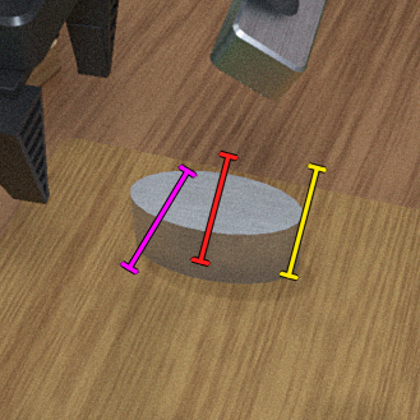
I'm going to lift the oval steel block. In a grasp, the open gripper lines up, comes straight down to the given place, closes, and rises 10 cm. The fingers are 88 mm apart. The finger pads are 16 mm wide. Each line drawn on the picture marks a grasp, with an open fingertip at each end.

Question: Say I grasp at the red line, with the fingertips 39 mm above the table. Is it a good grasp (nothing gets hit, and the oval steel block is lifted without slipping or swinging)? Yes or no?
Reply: Yes
